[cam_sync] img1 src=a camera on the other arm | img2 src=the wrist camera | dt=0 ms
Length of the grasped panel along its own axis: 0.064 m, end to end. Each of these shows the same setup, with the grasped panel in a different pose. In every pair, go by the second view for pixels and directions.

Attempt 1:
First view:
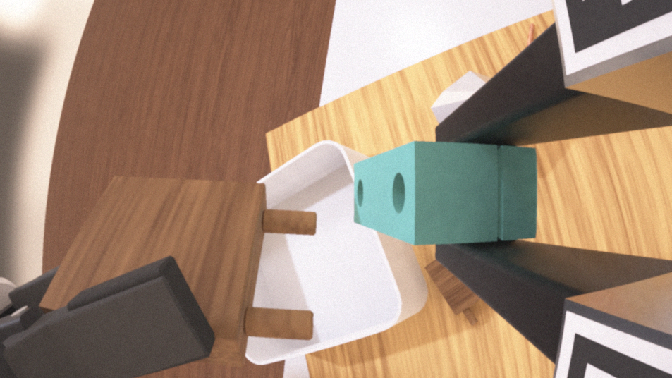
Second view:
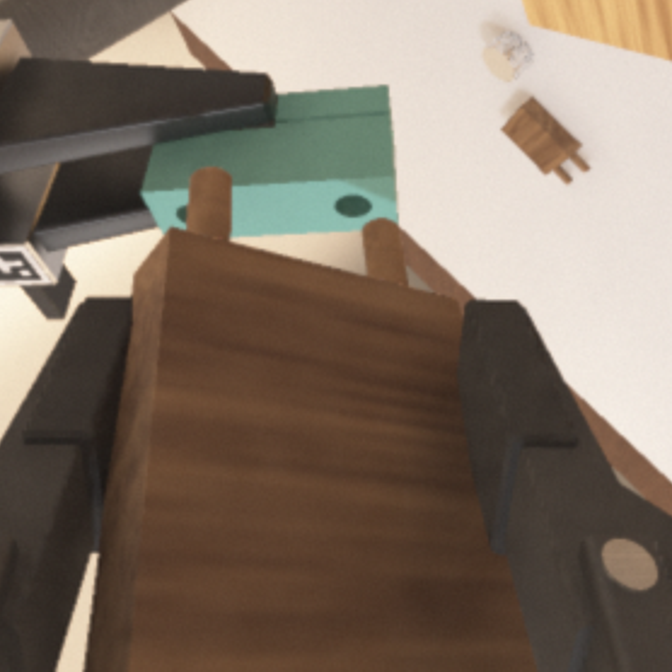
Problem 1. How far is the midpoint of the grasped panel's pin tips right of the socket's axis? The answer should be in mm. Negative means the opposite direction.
4.9

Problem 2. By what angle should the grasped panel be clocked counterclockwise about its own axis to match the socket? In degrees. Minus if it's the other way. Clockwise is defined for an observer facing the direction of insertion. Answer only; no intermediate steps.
39

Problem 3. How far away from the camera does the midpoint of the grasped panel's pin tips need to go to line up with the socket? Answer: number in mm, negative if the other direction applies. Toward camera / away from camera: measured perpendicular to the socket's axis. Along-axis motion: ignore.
20.4

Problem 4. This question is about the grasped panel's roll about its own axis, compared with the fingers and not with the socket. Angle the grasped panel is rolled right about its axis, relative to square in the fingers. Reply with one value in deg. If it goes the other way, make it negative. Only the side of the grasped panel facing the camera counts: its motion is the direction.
30

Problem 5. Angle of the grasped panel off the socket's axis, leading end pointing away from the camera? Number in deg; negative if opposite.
-2

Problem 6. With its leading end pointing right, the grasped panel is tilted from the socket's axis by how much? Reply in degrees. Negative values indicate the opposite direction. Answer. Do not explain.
-6
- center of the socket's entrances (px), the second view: (272, 211)

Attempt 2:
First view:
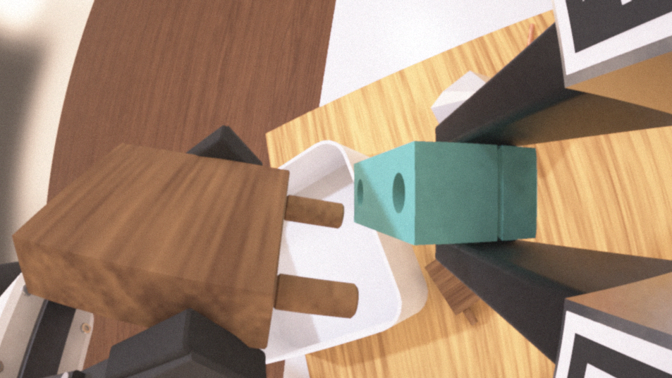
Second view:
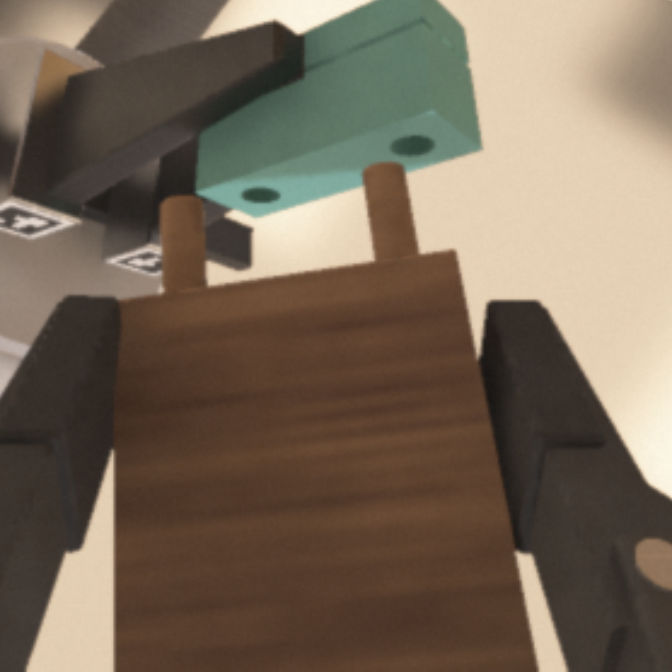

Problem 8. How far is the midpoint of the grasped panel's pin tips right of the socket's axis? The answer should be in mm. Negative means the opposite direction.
-8.4

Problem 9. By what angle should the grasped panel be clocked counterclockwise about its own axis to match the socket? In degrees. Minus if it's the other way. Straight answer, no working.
26

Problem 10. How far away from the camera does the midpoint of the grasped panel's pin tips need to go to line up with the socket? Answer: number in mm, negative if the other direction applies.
9.9

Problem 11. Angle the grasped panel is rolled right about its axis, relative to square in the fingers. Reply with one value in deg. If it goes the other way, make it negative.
-11

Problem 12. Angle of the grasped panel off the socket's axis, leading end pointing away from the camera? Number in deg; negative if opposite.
-7

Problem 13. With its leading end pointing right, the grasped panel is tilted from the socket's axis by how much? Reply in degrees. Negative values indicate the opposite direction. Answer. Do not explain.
-6
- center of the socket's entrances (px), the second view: (331, 172)

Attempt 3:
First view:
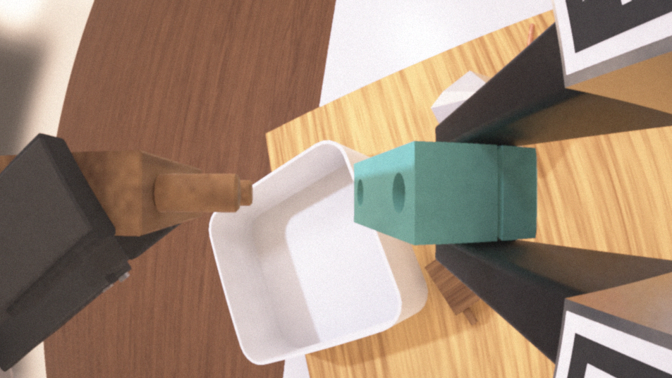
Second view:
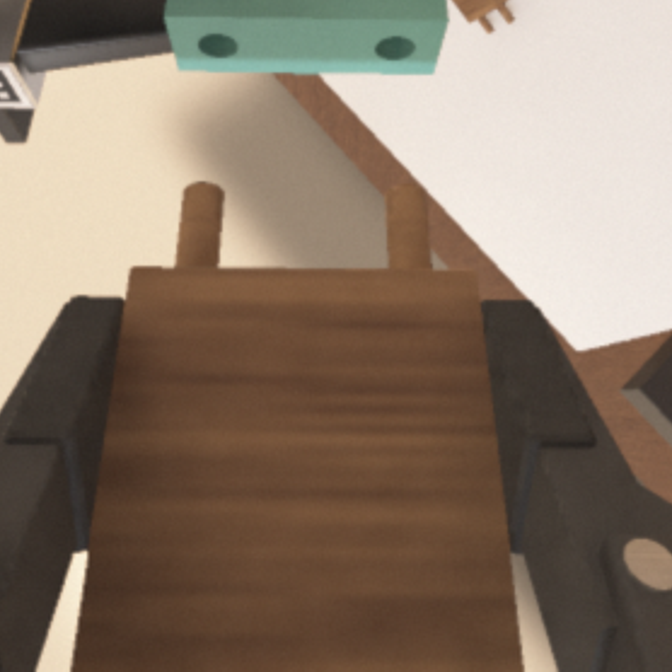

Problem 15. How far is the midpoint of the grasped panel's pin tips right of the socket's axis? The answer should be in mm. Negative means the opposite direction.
0.0

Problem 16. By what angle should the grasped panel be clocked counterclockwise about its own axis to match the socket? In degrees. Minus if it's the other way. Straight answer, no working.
0

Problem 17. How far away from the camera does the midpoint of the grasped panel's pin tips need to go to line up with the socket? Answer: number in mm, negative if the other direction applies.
0.0

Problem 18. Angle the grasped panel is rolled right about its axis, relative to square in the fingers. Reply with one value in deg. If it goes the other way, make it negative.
0

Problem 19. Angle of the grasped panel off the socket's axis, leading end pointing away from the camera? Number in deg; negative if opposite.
0

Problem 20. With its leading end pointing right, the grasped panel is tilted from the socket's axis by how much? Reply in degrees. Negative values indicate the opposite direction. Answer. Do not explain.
0
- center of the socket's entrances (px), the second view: (306, 47)

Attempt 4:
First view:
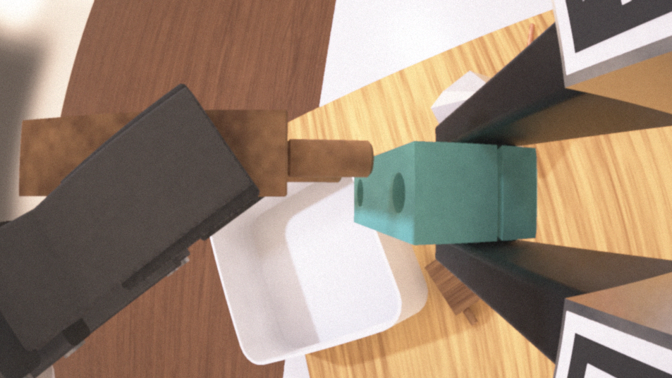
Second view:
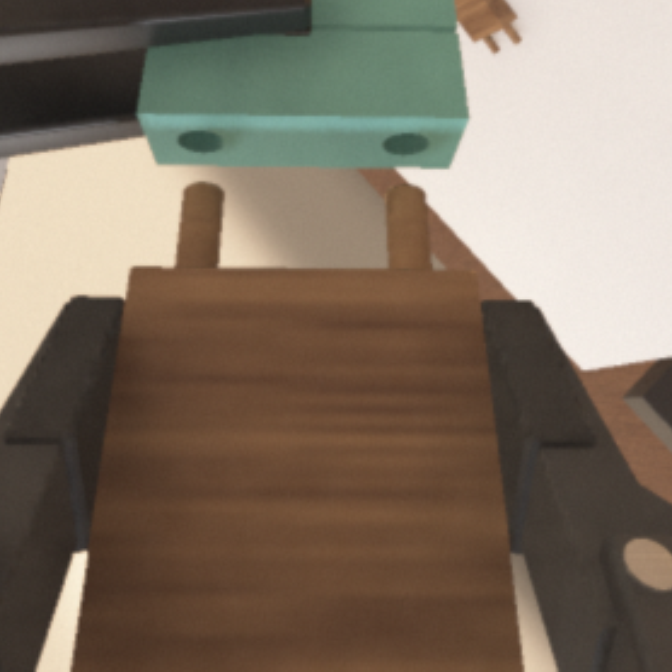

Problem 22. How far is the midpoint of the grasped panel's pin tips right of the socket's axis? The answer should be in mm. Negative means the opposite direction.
0.3

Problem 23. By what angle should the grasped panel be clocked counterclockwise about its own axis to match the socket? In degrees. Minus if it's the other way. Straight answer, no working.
0

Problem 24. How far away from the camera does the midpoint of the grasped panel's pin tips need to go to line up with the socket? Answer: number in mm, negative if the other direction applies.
-6.1

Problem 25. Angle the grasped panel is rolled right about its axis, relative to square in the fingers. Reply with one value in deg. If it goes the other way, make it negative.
0

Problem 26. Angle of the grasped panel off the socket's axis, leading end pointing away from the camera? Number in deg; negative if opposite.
0

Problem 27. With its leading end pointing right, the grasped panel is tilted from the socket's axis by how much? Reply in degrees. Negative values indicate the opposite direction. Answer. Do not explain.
0
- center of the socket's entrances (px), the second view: (303, 143)

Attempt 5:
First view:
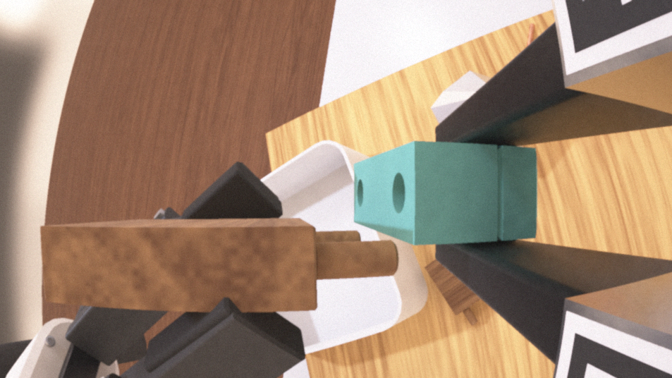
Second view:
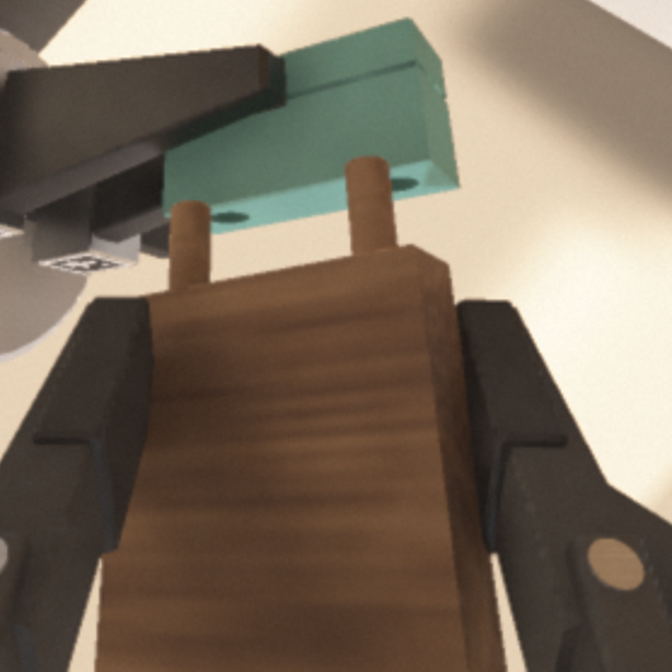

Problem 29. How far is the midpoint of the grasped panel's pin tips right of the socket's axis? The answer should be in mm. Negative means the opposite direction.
-5.7

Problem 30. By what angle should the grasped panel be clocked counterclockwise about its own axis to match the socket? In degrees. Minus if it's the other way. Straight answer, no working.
-2

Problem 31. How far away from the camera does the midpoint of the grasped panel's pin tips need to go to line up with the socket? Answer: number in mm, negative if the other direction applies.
11.2

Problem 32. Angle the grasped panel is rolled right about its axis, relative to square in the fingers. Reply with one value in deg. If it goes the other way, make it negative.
-30

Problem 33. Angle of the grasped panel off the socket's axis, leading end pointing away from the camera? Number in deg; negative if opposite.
1

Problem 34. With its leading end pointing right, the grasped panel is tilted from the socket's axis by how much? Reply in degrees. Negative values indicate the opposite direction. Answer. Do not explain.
0
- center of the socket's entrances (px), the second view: (308, 202)
